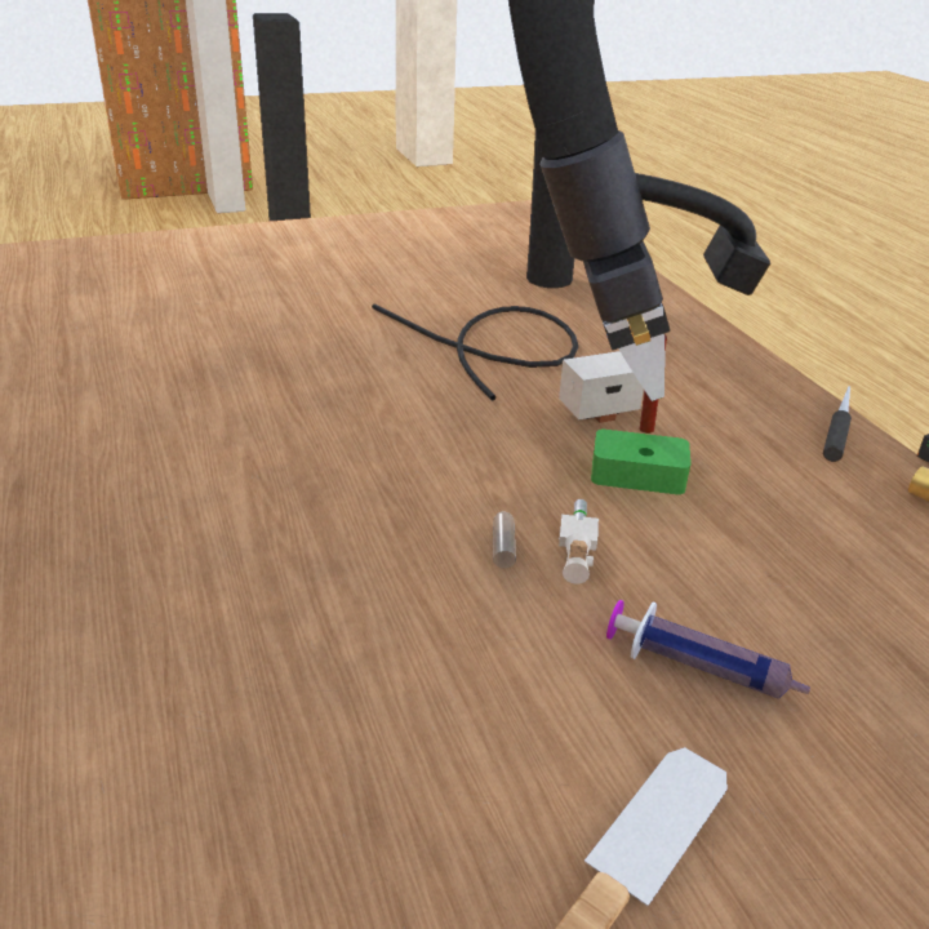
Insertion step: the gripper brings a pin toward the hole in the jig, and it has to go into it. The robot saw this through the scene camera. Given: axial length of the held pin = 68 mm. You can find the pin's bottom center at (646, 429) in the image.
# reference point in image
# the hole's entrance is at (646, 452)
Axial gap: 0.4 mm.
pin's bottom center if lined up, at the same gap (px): (646, 451)
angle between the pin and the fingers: 21°
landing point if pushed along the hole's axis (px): (646, 429)
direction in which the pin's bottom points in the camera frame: [0.00, 0.82, 0.57]
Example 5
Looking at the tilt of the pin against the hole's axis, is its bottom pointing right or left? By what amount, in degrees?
right, 2°
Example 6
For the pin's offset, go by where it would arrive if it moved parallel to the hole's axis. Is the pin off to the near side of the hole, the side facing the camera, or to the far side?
far
